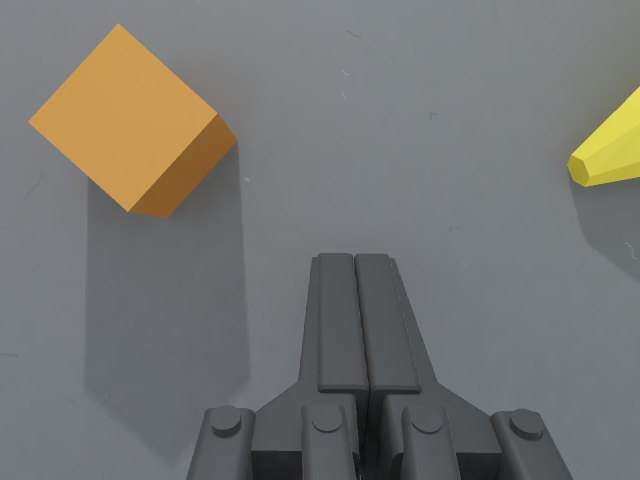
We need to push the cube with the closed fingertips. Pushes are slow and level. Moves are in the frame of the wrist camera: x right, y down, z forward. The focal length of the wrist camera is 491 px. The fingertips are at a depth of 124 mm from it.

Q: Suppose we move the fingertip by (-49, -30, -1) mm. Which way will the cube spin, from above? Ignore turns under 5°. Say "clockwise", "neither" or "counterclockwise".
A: clockwise

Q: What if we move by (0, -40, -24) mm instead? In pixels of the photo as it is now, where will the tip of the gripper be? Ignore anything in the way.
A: (358, 113)
